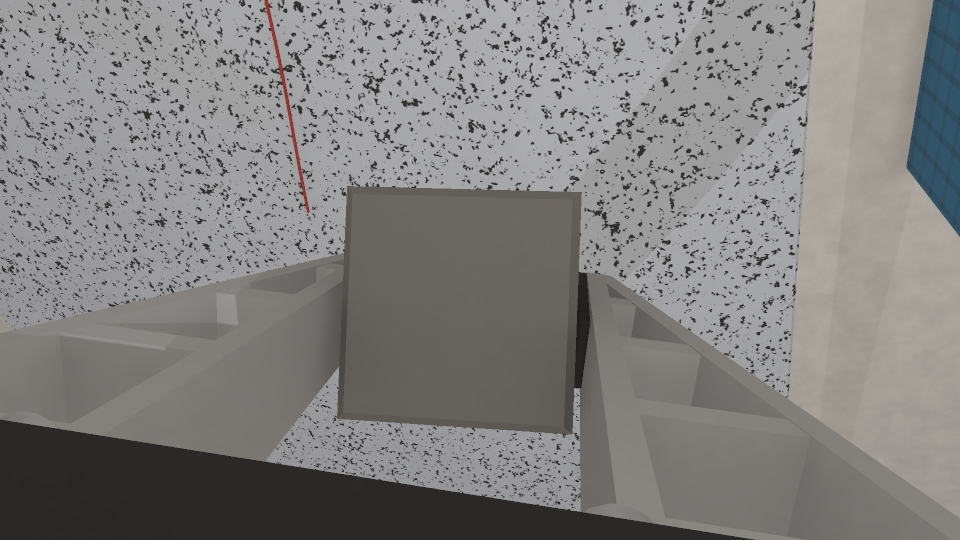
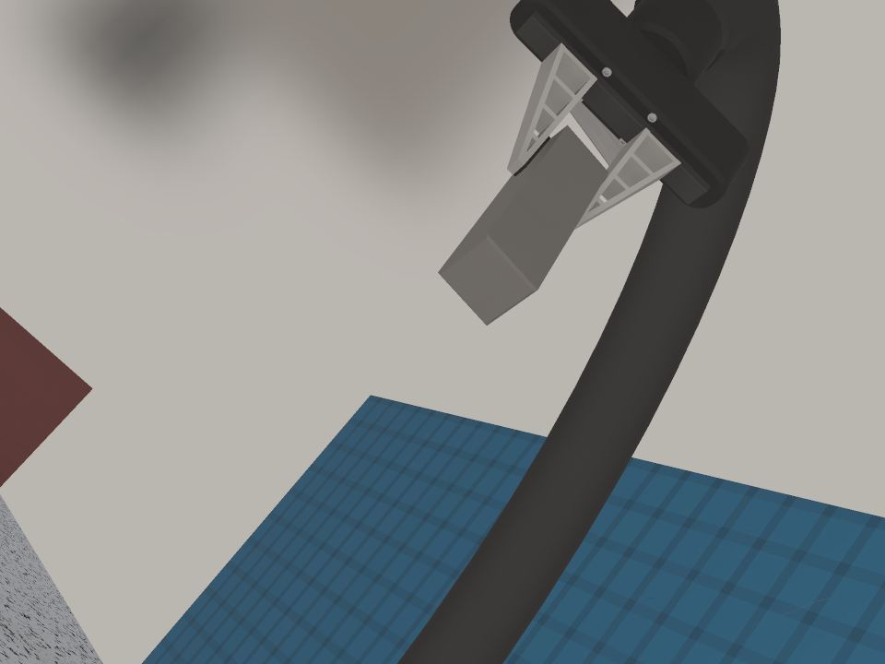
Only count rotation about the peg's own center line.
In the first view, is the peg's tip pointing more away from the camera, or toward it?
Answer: Away
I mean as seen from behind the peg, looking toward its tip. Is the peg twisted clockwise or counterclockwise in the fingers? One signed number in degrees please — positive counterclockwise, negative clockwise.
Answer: 5
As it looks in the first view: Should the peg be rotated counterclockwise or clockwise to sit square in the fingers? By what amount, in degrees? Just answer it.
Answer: 5 degrees clockwise
